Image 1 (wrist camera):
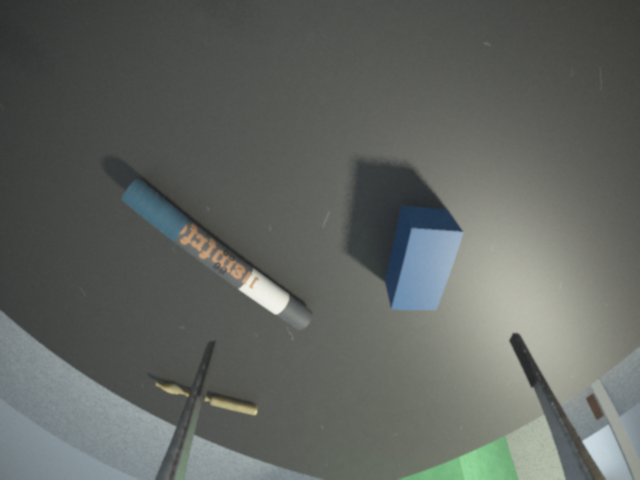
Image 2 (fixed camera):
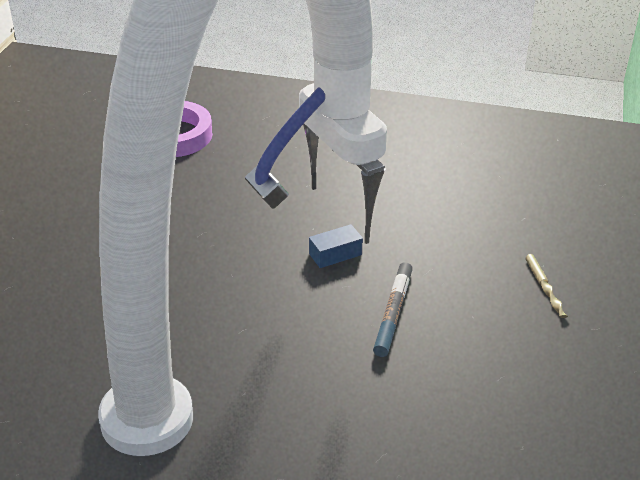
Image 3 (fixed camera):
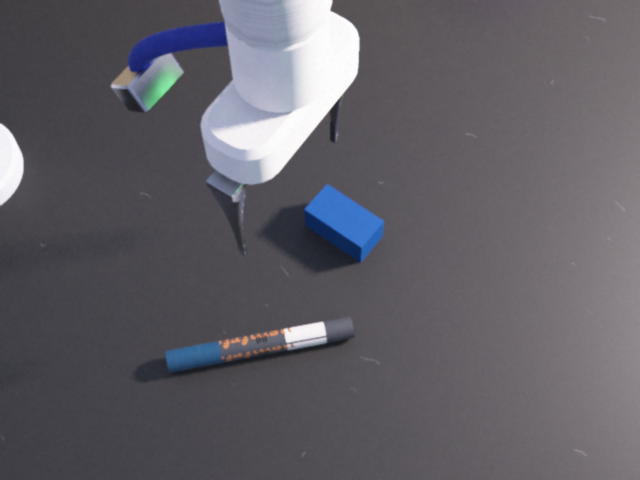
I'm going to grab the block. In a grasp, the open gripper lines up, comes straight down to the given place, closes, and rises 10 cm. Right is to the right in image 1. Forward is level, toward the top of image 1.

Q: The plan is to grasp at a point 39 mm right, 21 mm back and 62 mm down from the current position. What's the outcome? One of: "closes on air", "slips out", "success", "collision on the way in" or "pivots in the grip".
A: closes on air
